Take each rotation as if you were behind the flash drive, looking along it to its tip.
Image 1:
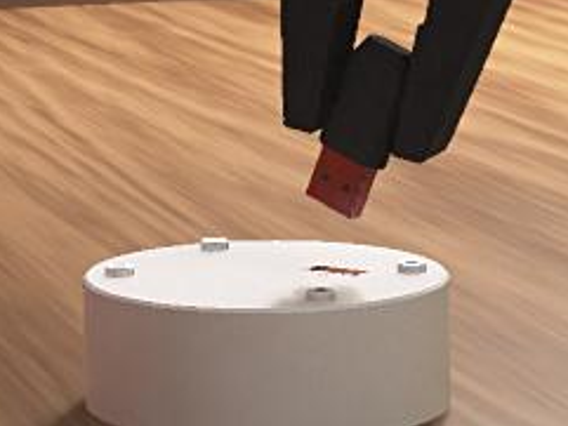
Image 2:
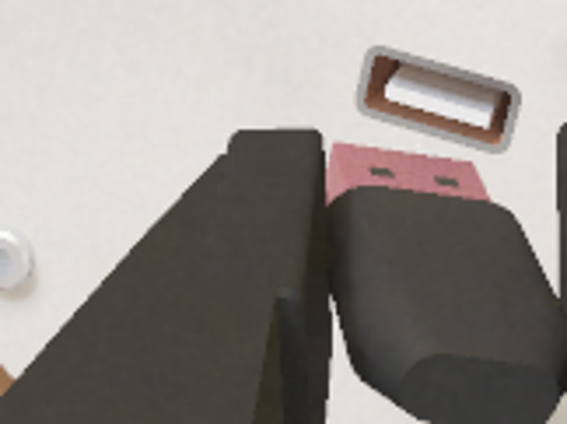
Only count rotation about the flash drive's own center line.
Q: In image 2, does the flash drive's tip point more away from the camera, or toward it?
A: away

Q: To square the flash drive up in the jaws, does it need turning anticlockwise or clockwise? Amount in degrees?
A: anticlockwise, 14 deg
